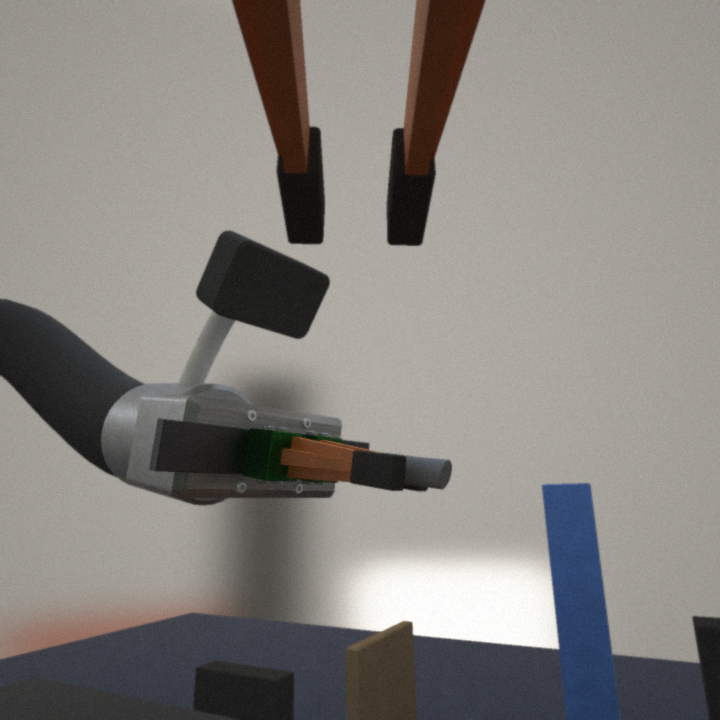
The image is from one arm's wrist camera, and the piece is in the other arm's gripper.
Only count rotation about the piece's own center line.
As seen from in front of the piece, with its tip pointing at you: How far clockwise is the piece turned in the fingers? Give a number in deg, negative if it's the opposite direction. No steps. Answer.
25
